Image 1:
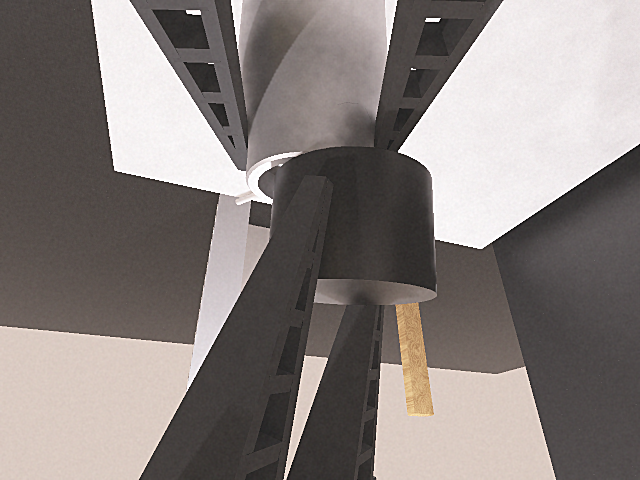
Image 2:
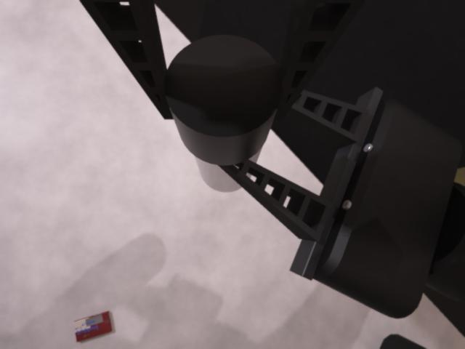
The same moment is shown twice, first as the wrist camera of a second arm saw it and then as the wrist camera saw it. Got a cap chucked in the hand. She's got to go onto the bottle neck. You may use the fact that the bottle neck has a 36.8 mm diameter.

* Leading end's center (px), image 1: (351,185)
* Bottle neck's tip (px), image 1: (310,187)
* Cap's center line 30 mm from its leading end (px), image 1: (349,292)
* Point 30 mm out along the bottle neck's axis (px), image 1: (307,290)
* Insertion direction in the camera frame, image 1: [0.02, -0.95, 0.30]
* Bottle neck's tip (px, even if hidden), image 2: (227,100)
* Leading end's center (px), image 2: (224,122)
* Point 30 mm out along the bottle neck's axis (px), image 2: (228,59)
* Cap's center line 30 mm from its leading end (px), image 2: (223,83)
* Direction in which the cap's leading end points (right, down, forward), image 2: [-0.01, 0.29, 0.96]
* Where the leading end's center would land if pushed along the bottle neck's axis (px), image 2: (224,123)
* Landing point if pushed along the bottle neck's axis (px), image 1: (351,182)

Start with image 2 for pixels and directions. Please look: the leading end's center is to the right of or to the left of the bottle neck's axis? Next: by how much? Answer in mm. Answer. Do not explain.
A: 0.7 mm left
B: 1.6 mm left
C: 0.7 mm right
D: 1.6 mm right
B

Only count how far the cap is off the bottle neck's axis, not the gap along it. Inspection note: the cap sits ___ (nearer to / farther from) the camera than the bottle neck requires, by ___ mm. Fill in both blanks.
Nearer to, 12.0 mm

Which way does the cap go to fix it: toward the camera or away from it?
Away from the camera, 12.0 mm.

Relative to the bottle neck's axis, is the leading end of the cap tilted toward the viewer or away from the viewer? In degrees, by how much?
Toward, 2°

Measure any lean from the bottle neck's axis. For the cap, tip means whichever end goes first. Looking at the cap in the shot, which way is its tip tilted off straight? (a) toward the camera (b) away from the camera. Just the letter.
a
